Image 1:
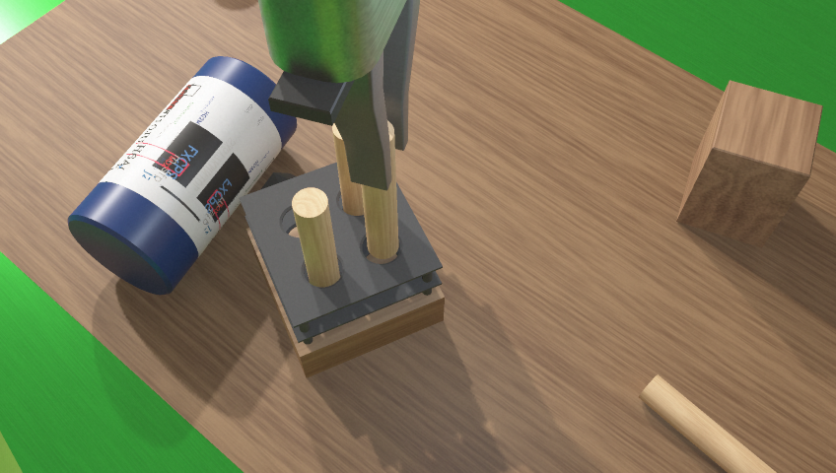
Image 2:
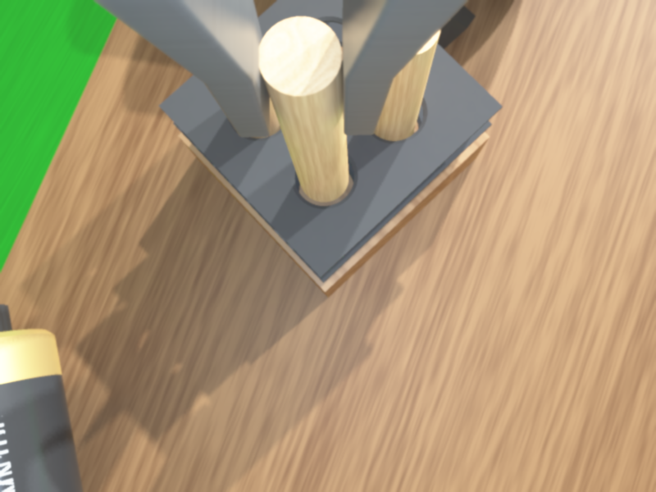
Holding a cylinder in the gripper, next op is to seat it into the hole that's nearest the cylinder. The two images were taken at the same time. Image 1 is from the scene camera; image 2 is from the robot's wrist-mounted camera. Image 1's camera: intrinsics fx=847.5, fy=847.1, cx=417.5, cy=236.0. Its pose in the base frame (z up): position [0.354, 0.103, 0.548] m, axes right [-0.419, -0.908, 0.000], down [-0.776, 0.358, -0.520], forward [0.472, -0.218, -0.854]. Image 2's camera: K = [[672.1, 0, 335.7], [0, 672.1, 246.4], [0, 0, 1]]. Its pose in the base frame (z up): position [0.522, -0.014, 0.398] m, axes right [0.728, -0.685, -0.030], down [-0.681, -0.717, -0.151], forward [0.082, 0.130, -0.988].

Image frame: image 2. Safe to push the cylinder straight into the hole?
Yes. It's lined up and straight, so guide it straight in.
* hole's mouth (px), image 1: (381, 246)
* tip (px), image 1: (383, 245)
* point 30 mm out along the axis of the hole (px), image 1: (378, 212)
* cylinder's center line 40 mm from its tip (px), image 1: (379, 199)
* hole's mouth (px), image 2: (324, 176)
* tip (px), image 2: (324, 178)
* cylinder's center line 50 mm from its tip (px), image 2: (313, 125)
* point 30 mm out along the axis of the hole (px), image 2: (319, 147)
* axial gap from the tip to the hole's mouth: 1.2 mm
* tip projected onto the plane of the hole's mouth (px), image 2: (324, 179)
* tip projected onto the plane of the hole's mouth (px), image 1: (383, 246)
